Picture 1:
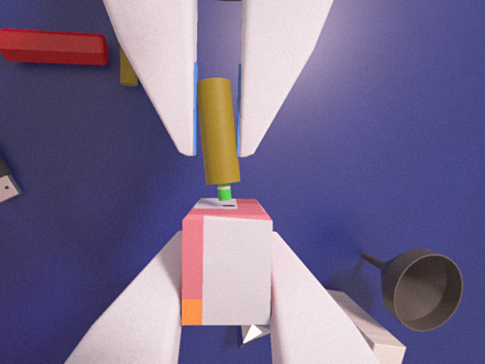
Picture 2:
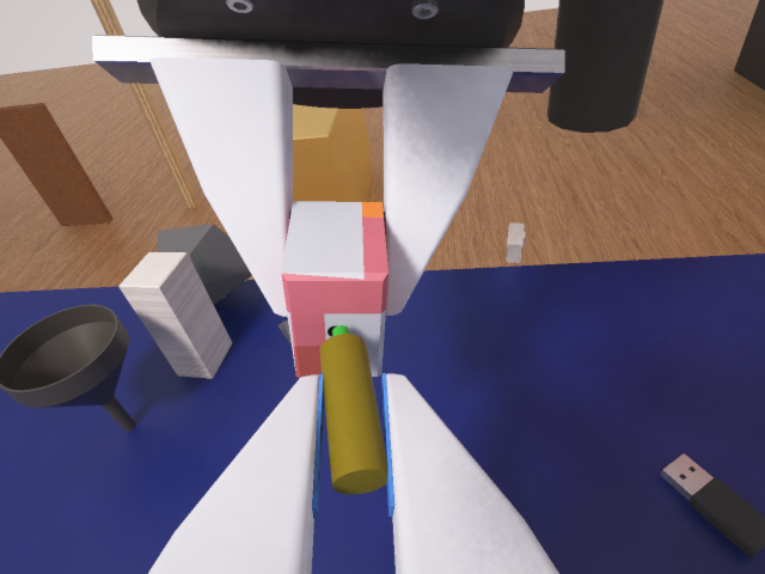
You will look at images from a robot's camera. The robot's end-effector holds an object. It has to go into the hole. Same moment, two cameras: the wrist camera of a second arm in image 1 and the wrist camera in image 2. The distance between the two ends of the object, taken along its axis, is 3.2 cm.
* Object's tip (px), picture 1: (225, 200)
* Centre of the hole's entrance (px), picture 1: (228, 205)
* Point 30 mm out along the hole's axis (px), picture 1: (230, 97)
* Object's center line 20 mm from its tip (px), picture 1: (217, 126)
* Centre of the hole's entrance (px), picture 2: (336, 331)
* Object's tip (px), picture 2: (340, 330)
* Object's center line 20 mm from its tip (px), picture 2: (352, 417)
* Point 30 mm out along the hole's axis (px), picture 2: (332, 468)
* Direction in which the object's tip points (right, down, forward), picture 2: [-0.17, -0.70, 0.69]
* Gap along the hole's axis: 1.9 mm
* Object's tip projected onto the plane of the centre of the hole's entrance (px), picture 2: (341, 323)
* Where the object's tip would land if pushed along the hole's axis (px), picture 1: (225, 207)
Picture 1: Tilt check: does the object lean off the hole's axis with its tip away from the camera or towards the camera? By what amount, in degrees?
1.5° towards
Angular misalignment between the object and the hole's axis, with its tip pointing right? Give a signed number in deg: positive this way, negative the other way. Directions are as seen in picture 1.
6.9
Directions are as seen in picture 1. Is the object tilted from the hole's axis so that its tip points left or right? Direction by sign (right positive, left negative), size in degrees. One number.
6.9
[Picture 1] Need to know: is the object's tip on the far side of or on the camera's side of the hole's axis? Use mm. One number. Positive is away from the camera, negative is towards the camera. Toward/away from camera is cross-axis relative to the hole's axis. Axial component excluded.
-2.6
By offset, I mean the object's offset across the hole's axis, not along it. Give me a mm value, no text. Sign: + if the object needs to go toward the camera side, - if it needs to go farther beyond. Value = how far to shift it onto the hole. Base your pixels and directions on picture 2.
-2.6
